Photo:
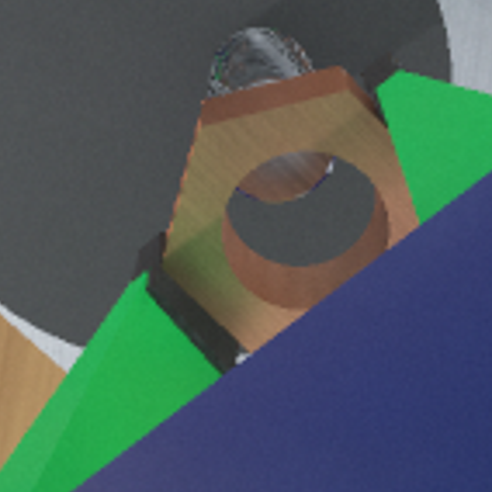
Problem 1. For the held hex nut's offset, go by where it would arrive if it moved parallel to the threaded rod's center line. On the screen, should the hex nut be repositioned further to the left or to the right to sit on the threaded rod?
It should be repositioned further to the left.
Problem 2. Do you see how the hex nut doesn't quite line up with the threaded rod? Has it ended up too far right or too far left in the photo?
It's ended up too far right.
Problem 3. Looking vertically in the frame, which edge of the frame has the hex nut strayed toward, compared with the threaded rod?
The bottom edge
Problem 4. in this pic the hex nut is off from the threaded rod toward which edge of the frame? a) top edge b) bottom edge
b
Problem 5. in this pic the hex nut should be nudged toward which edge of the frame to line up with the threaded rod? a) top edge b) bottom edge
a
